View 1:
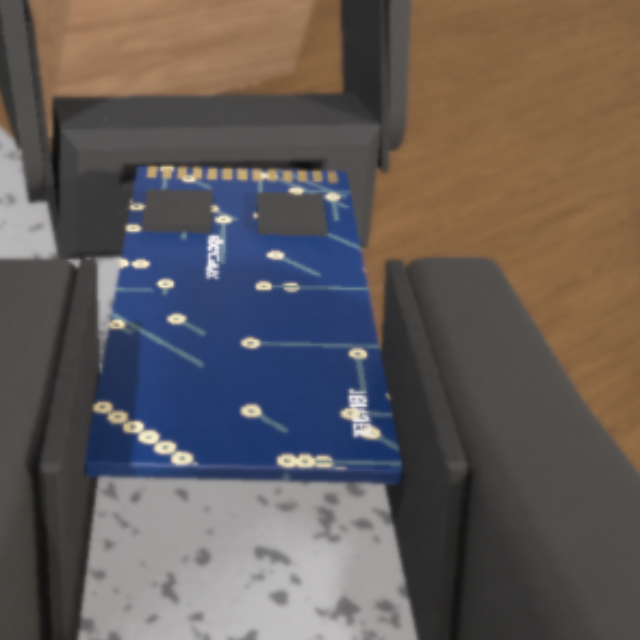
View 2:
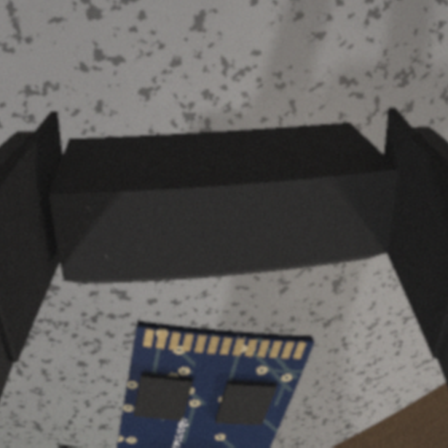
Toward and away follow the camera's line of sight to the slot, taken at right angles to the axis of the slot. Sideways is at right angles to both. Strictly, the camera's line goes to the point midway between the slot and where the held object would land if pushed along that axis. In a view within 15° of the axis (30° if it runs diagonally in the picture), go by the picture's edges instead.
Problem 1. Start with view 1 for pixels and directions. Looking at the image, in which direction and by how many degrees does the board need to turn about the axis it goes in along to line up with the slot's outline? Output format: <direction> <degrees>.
clockwise 2

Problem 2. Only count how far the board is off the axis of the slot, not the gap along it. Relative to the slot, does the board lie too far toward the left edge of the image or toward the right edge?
It lies too far toward the right edge.

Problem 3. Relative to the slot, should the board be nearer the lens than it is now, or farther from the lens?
Farther

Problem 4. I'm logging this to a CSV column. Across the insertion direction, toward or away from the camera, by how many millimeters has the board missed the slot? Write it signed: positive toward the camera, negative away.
4.1

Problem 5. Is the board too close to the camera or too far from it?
Too close

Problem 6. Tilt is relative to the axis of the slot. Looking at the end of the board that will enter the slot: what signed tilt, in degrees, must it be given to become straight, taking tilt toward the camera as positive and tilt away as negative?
6°

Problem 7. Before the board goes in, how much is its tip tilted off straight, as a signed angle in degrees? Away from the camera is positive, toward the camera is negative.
+6°

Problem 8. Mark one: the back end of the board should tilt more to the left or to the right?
right
